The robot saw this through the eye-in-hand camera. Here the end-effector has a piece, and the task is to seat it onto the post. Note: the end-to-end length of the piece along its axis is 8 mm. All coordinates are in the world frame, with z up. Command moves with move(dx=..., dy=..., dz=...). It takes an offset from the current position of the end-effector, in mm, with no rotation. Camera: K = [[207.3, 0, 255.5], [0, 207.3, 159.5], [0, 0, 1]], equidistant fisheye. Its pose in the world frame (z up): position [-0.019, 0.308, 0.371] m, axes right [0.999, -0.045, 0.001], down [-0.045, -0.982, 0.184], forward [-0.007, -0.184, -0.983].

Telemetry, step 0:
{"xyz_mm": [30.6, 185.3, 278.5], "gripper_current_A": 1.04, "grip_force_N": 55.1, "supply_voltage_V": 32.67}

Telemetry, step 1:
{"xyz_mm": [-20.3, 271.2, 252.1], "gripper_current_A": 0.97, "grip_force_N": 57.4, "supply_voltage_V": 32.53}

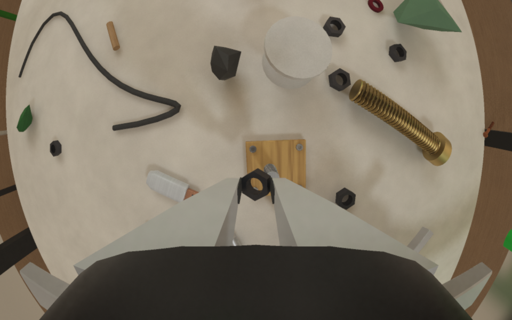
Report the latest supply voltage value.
32.53 V
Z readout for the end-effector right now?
252.1
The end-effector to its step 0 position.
move(dx=50.9, dy=-85.9, dz=26.4)
